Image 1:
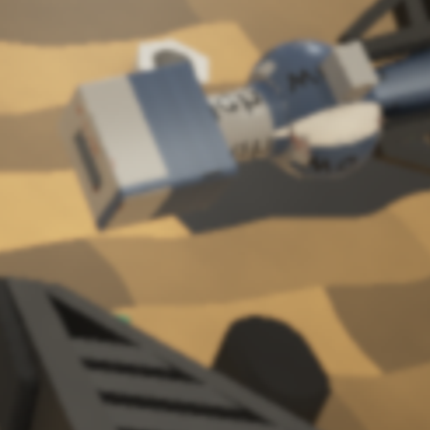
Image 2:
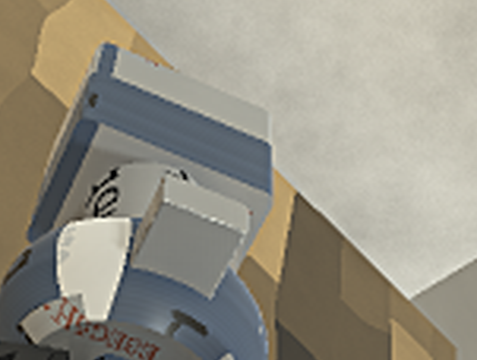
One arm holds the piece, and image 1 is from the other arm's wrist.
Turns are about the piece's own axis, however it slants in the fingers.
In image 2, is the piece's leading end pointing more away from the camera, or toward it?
away

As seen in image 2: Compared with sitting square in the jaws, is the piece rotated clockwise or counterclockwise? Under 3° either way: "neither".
clockwise
